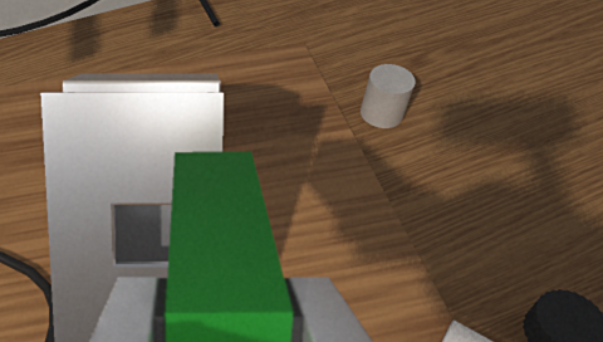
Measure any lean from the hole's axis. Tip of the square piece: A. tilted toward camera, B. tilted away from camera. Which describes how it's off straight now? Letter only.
A

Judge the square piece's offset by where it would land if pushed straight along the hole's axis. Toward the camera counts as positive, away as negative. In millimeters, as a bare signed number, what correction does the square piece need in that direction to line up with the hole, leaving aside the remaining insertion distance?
-32.2

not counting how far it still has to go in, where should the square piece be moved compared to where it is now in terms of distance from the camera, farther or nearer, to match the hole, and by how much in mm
farther, 32.2 mm

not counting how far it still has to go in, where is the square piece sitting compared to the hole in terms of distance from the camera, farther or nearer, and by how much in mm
nearer, 32.2 mm

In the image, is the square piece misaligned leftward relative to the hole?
No

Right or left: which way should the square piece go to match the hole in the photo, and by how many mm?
Left, 21.9 mm
